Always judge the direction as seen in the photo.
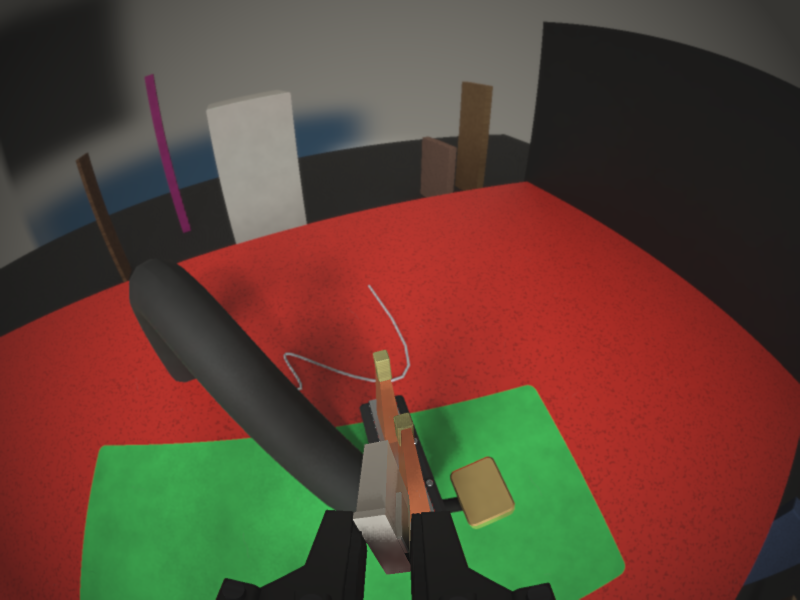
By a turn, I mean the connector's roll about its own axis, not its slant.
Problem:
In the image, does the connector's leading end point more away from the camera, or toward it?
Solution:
Away
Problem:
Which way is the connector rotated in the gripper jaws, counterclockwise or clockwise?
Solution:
Counterclockwise
